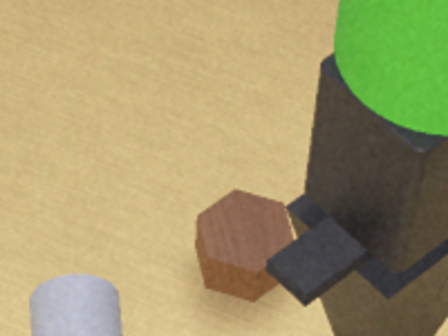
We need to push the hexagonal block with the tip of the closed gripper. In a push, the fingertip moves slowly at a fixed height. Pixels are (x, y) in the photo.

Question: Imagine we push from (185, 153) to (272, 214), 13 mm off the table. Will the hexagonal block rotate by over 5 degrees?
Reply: Yes.
